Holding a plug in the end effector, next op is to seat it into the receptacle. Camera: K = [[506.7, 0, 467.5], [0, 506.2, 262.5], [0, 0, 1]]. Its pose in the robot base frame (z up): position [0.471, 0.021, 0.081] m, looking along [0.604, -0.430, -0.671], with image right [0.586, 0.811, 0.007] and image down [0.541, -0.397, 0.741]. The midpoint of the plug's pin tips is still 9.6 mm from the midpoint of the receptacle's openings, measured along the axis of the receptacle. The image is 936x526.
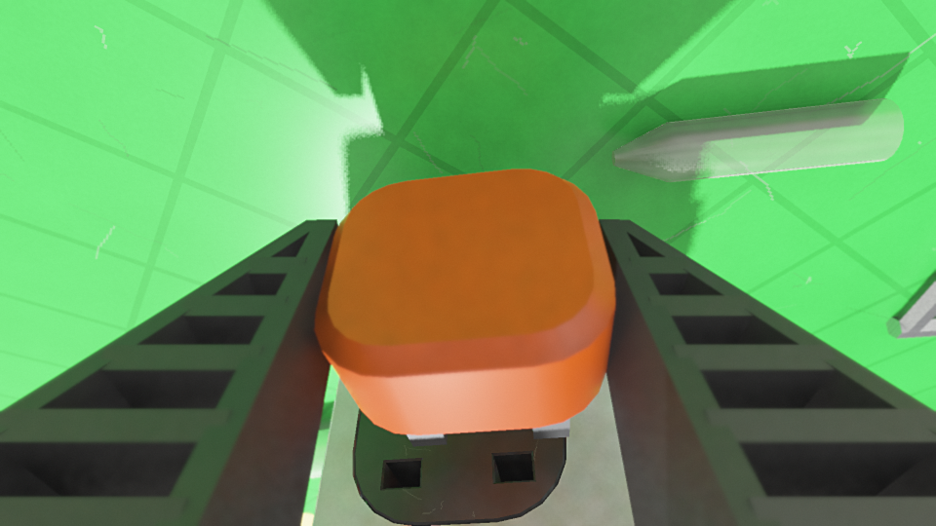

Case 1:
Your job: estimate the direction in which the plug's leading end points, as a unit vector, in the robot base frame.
[0.88, -0.47, 0.00]
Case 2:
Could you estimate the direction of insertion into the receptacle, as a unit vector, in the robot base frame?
[0.89, -0.46, 0.00]
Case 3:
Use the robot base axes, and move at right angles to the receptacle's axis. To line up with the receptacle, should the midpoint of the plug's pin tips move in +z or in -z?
+z
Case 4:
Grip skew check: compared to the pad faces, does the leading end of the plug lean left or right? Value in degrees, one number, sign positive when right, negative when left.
8
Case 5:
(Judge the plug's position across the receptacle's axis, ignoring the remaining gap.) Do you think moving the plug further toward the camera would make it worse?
No
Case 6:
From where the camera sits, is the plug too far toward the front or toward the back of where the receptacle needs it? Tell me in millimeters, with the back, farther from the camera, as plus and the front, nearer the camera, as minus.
+1 mm
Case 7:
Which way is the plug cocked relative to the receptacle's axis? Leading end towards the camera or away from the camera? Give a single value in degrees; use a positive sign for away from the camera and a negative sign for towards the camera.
0
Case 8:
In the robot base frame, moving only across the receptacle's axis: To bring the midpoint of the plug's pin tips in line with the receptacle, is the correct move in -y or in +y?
-y
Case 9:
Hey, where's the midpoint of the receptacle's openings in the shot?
[457, 423]
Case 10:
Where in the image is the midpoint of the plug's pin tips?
[488, 385]
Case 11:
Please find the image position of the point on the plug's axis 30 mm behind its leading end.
[467, 290]
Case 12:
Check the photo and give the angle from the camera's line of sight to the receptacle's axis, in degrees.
26 degrees
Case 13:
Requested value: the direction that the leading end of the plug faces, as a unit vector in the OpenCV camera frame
[0.13, 0.66, 0.74]
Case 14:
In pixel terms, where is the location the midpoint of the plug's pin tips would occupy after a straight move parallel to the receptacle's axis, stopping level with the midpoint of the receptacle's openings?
[493, 407]
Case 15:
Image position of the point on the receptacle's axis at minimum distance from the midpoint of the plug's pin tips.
[449, 402]
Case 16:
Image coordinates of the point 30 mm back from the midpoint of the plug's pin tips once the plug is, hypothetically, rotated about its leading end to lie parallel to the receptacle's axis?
[465, 290]
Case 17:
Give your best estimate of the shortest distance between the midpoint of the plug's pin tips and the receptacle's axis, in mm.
8 mm
